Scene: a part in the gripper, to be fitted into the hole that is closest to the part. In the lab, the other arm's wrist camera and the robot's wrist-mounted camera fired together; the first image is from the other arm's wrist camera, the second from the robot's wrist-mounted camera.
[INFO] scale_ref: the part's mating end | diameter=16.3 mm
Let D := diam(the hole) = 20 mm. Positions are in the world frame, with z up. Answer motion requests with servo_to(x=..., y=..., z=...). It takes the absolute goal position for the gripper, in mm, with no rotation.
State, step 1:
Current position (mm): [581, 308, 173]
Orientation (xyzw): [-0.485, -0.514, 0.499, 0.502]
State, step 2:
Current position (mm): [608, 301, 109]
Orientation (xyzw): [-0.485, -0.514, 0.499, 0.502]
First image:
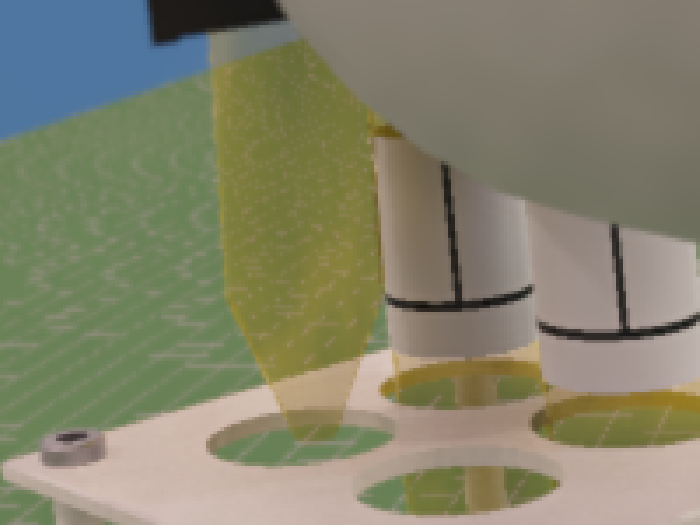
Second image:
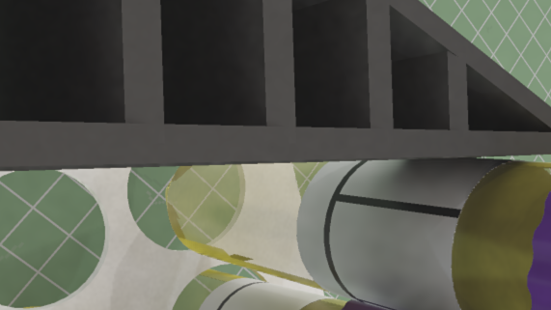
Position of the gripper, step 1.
[581, 308, 173]

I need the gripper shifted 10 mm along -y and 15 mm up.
servo_to(x=608, y=291, z=124)
